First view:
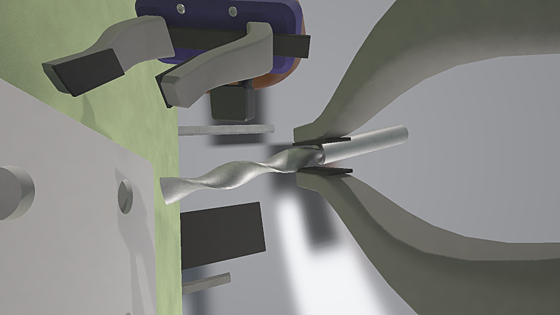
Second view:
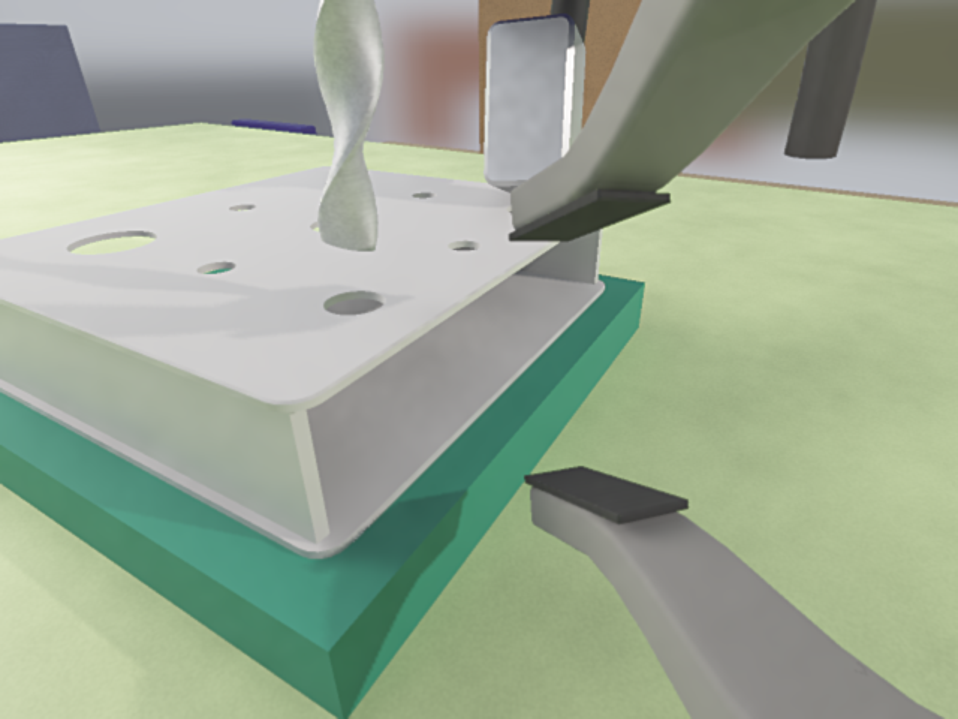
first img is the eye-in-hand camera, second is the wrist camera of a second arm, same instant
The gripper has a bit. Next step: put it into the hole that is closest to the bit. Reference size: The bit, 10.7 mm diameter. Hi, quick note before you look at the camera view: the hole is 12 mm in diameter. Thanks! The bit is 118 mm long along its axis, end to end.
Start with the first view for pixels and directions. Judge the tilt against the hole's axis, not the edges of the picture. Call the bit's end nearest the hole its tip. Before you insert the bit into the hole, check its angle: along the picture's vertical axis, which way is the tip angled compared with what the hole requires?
Down
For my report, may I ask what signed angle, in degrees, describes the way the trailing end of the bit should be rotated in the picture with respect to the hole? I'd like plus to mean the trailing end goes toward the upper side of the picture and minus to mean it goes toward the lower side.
-8°
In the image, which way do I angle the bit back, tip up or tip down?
Tip up
